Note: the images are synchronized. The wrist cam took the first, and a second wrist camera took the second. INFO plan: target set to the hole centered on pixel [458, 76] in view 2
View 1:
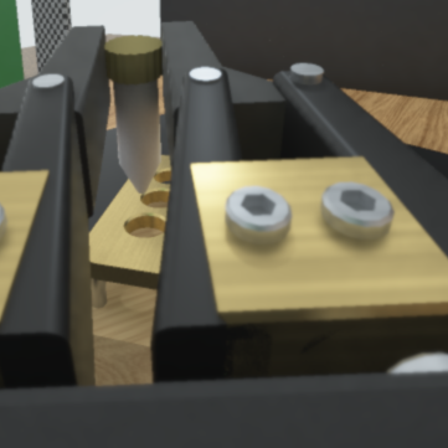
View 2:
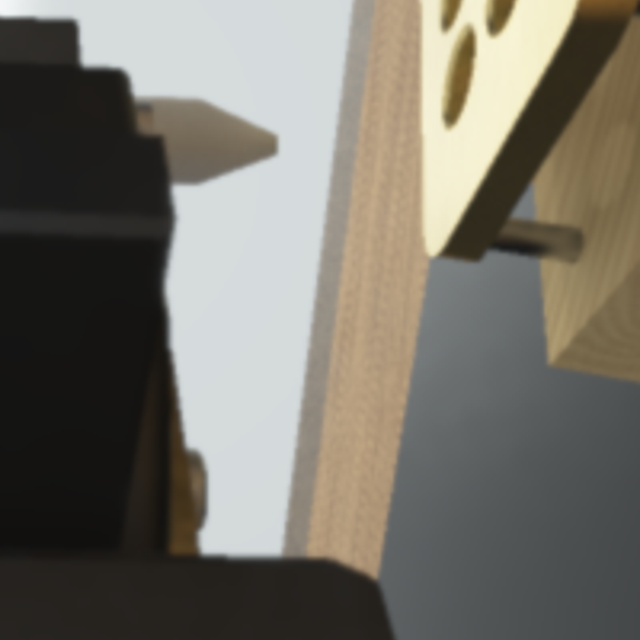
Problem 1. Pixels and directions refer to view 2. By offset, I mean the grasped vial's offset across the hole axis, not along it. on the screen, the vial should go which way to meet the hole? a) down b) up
b
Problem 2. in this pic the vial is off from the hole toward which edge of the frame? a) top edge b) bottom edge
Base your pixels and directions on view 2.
b
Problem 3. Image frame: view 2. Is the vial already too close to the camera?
Yes
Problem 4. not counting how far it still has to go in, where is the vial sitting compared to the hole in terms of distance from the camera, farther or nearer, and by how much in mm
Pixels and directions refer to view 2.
nearer, 19 mm
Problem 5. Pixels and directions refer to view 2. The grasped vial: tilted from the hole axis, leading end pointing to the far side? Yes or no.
yes
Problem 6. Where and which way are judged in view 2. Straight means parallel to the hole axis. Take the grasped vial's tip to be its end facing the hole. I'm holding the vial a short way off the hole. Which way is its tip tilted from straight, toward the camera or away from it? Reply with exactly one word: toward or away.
away
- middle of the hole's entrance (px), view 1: (146, 224)
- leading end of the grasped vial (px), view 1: (141, 190)
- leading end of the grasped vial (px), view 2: (276, 145)
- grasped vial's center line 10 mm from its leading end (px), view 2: (195, 142)
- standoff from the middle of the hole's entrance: 24 mm
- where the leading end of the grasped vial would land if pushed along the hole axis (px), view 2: (479, 177)
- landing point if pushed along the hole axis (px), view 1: (145, 269)
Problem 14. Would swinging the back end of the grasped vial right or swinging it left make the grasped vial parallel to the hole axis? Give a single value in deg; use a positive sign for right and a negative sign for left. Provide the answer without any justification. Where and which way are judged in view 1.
1
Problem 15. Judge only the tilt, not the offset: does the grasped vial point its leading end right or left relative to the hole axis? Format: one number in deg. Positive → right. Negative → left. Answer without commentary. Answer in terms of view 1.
1
